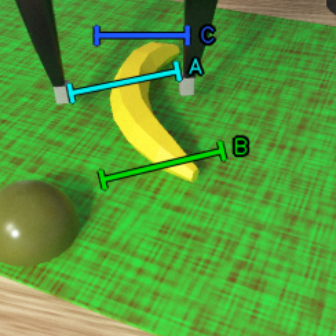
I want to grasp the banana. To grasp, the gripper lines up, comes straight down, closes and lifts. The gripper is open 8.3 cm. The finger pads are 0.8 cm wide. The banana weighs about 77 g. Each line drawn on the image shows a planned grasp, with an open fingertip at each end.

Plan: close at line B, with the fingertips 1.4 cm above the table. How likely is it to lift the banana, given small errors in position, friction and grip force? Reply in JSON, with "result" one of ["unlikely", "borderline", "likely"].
{"result": "unlikely"}
